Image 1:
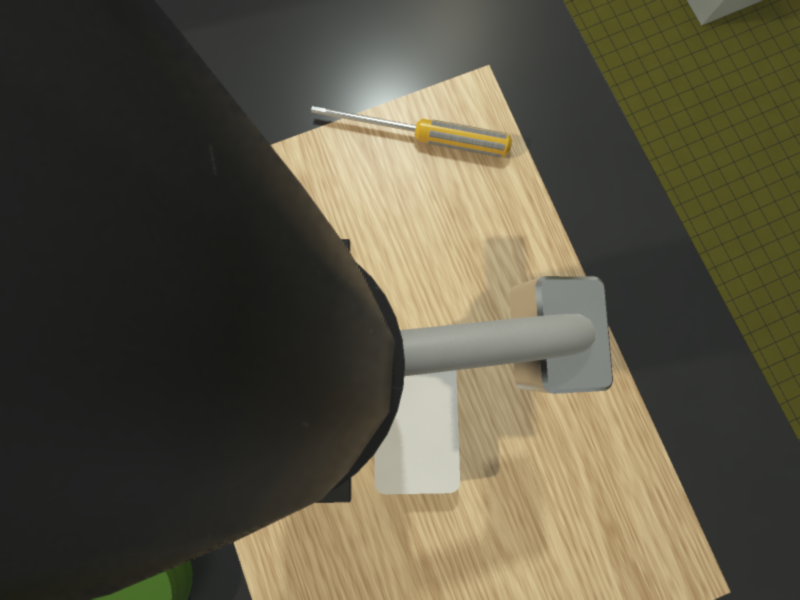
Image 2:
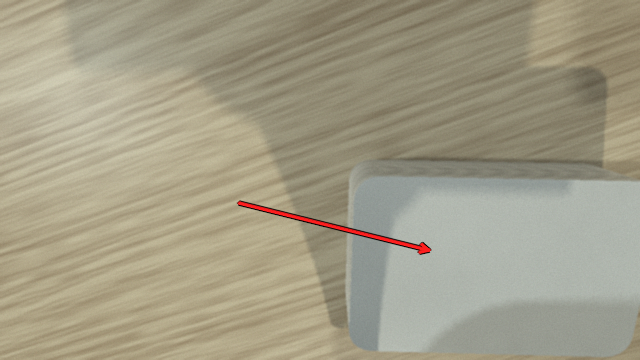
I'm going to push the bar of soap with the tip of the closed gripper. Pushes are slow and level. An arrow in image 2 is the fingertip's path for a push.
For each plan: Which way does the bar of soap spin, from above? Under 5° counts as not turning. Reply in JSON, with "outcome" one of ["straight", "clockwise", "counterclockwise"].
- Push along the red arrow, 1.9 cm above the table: {"outcome": "straight"}
